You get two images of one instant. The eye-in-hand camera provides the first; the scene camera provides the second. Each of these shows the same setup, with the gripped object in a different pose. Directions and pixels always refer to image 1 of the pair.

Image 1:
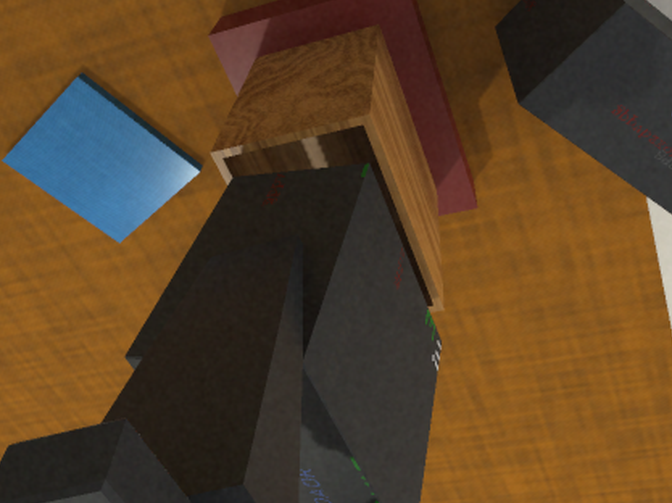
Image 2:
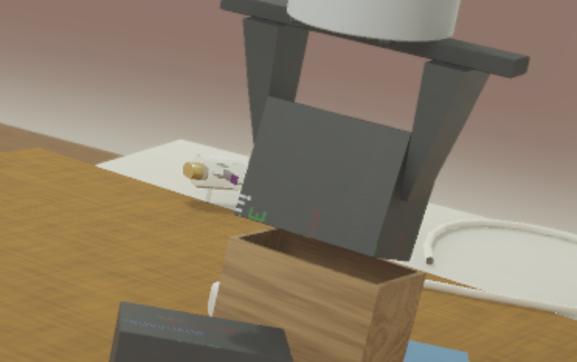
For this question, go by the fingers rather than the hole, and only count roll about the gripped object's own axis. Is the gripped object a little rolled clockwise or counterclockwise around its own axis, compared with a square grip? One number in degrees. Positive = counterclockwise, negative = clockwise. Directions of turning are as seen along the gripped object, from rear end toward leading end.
0.0

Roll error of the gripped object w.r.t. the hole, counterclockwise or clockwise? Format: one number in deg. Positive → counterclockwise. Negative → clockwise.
0.0

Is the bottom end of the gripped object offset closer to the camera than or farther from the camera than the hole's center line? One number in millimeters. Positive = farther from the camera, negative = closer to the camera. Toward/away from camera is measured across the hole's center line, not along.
2.3

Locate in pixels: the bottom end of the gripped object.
[341, 261]

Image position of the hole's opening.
[333, 235]

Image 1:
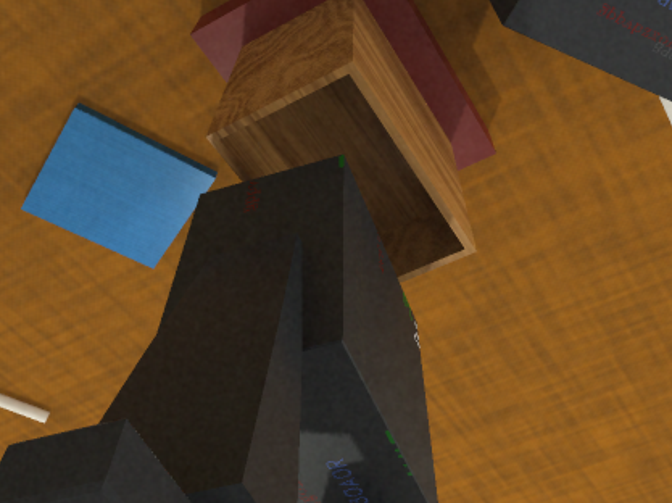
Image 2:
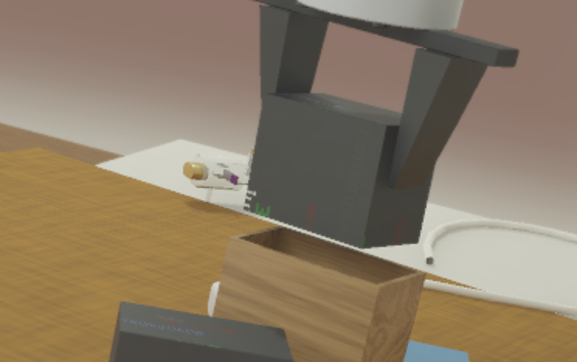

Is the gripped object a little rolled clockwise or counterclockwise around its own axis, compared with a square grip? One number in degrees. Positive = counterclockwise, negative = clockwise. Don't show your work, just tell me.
0.0

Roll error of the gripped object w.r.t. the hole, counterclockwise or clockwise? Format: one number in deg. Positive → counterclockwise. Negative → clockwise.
-11.5

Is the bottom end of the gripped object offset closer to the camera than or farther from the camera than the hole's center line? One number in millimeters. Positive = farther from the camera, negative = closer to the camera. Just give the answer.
13.9

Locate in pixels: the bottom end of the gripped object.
[316, 261]

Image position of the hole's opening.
[347, 197]

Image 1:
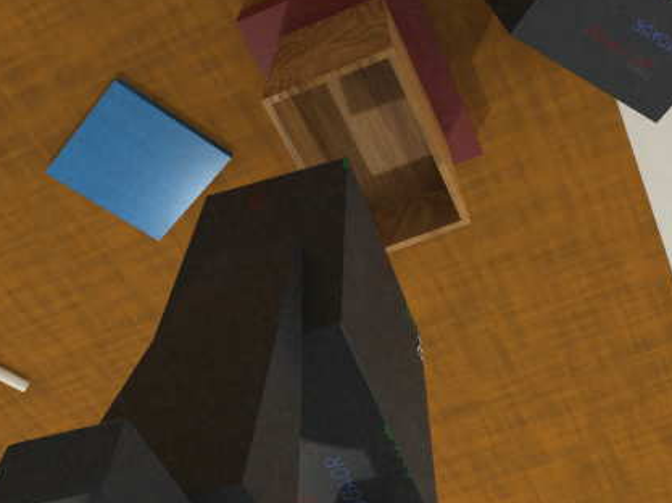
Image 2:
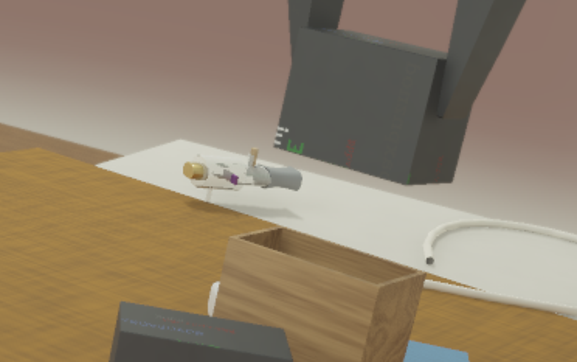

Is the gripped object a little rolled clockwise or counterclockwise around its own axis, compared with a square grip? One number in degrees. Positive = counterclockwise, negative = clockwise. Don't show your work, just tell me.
0.0

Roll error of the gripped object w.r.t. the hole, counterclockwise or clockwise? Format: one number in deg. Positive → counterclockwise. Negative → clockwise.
-4.8

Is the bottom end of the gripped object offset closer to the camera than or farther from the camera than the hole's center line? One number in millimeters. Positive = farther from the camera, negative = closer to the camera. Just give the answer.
8.1

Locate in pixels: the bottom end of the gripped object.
[319, 269]

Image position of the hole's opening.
[370, 164]

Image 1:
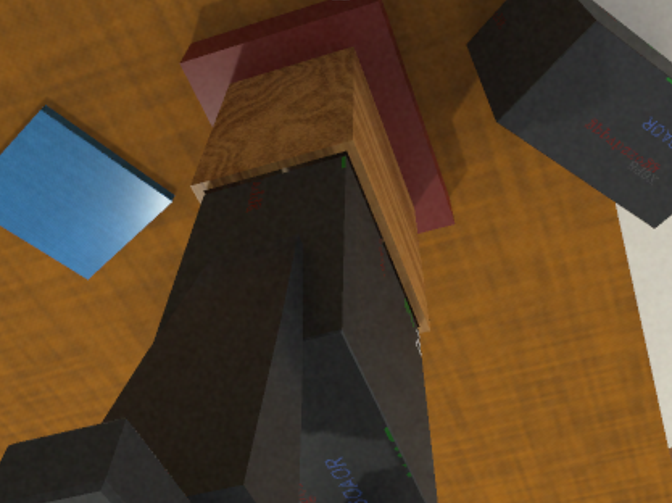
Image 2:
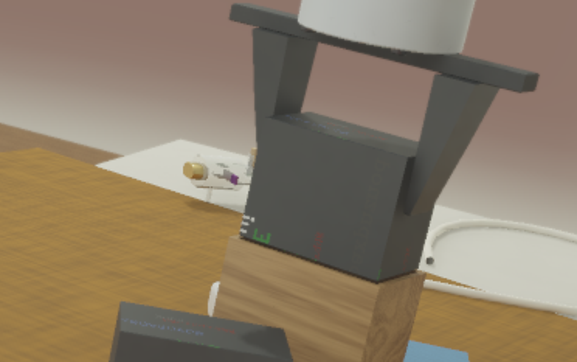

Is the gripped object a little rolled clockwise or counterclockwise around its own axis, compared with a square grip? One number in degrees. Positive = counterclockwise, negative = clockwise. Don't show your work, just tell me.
0.0

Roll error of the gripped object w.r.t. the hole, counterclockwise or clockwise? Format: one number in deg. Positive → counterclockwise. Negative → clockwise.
0.0

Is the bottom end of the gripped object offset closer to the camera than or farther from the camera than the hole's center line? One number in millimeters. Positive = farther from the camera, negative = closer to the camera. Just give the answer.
0.0

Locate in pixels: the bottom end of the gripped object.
[318, 266]

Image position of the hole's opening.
[318, 263]

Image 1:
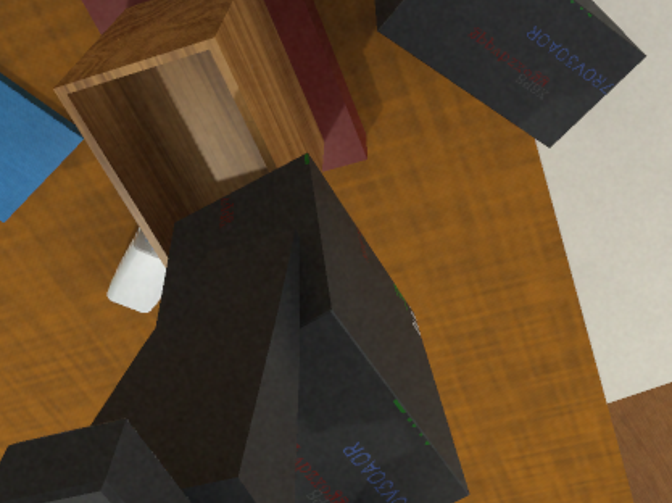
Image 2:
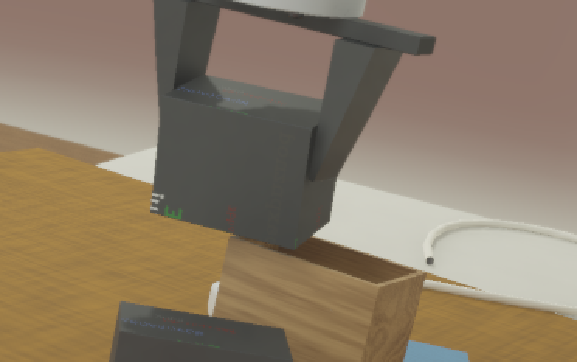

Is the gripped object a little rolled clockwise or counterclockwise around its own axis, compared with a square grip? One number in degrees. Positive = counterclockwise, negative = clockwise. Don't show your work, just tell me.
8.1

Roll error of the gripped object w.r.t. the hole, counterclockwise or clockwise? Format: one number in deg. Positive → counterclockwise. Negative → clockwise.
8.1

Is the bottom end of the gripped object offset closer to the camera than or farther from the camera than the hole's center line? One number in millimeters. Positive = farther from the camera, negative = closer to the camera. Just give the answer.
15.2

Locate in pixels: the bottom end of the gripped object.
[302, 270]

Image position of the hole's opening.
[193, 174]
